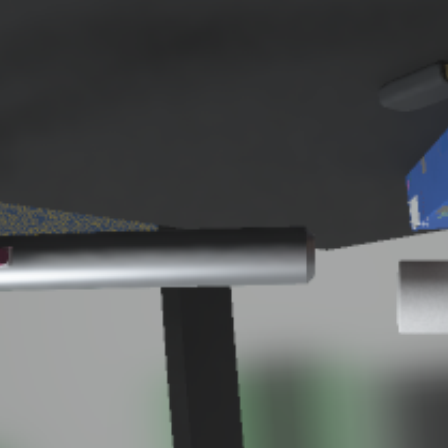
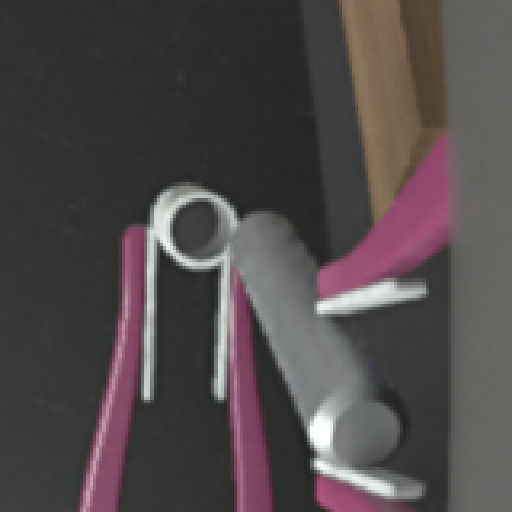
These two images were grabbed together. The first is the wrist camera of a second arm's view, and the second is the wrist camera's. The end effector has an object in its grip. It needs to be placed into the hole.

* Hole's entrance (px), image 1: [399, 296]
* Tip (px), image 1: [314, 255]
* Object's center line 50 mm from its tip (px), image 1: [103, 260]
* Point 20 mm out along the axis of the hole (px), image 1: [313, 296]
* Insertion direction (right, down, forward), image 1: [0.99, 0.00, -0.15]
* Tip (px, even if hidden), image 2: [261, 241]
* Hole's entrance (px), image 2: [201, 230]
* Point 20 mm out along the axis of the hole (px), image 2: [214, 240]
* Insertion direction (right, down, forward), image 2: [-0.05, -0.20, 0.98]
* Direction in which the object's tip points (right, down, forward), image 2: [-0.03, -0.38, 0.93]
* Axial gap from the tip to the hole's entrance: 19.7 mm
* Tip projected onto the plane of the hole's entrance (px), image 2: [244, 231]
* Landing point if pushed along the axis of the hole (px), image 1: [399, 254]

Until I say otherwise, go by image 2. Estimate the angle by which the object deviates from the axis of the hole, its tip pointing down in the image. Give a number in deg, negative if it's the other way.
-11

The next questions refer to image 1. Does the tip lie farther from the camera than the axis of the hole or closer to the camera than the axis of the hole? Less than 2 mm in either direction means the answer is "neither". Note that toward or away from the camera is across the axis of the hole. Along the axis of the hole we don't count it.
neither

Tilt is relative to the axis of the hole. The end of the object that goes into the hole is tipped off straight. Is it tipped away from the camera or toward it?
away

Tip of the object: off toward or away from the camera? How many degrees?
Away, 11°
